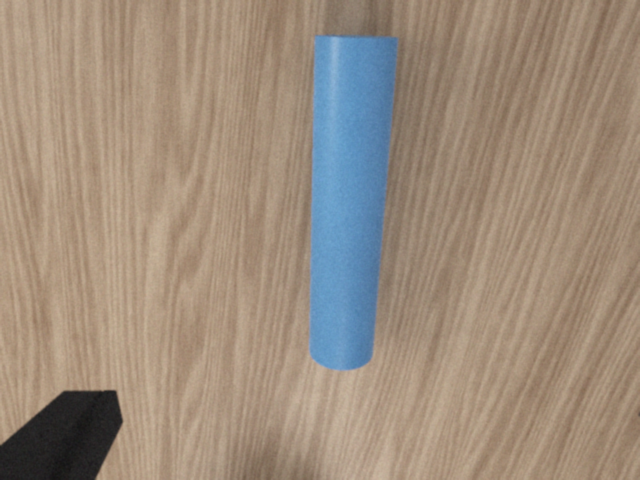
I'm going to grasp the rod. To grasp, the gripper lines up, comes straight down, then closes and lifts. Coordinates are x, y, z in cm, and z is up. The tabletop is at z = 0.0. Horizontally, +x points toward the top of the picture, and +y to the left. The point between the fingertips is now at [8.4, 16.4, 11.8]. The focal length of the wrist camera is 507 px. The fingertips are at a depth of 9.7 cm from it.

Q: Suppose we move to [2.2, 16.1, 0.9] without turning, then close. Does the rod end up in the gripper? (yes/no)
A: yes

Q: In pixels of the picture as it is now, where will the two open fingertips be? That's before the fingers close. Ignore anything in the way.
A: [239, 341] and [466, 338]

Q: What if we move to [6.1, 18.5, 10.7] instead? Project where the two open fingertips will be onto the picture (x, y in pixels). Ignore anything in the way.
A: [61, 451] and [495, 445]

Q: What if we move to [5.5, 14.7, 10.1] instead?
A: [231, 452] and [639, 447]

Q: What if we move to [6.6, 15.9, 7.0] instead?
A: [204, 336] and [544, 331]
